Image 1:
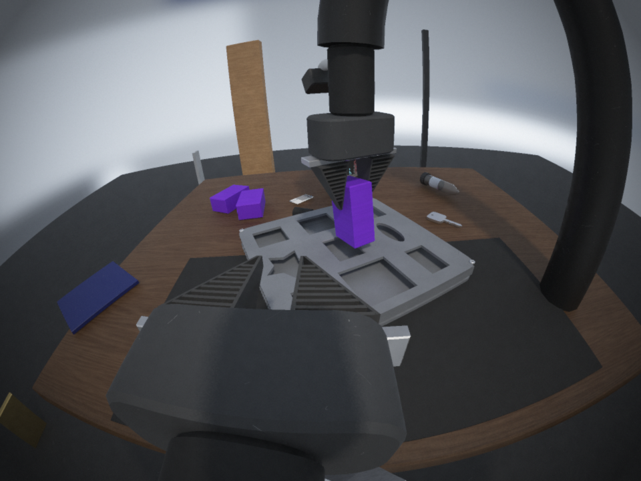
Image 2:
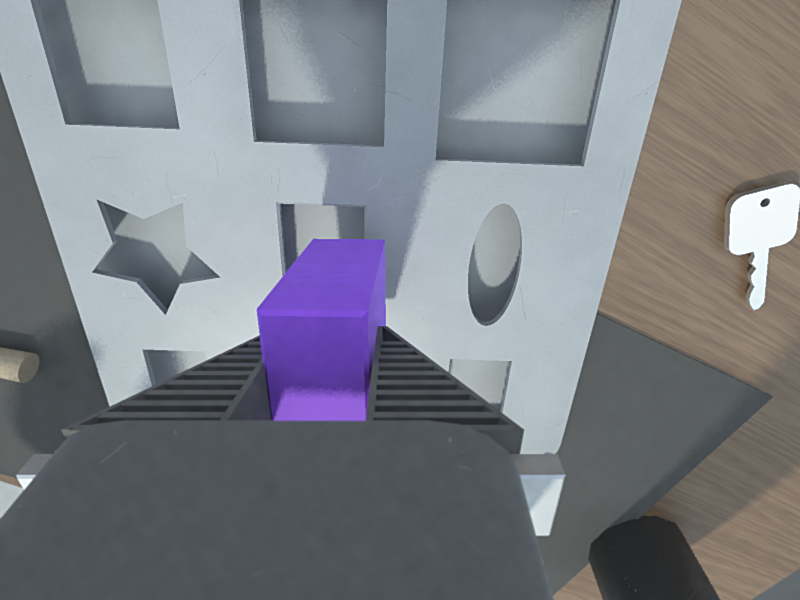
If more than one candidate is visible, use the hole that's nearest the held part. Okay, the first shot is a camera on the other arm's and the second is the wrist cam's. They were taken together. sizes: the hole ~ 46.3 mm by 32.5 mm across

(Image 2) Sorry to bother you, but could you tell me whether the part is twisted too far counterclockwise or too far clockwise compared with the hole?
Counterclockwise

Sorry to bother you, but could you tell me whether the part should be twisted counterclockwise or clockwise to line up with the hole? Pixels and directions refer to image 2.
Clockwise

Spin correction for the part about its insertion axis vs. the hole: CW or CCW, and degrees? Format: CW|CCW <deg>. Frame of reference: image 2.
CW 2

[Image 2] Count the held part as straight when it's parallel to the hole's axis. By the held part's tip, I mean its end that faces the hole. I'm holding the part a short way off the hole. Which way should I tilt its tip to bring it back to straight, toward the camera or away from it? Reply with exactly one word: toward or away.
toward

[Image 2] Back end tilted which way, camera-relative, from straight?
Toward the camera.

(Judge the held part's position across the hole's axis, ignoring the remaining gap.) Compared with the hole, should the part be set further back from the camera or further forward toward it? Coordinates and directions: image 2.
Further forward

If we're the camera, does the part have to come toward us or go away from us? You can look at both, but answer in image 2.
toward us

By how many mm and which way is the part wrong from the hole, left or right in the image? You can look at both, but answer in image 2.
13 mm right

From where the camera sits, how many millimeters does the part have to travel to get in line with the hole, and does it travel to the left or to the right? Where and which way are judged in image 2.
13 mm, to the left

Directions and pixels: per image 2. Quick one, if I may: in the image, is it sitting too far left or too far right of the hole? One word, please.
right

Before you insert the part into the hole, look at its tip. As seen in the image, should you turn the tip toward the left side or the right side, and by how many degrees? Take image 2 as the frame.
The left side, 3 degrees
